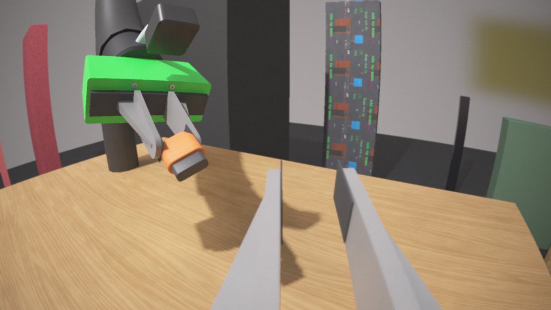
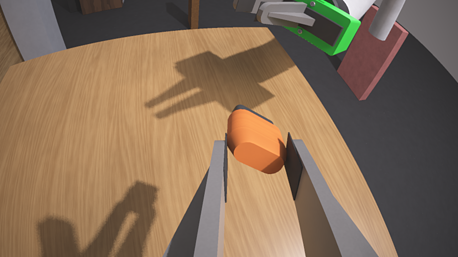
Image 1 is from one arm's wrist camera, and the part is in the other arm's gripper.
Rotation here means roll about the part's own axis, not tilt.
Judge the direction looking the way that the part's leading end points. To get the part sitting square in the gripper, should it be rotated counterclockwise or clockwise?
counterclockwise
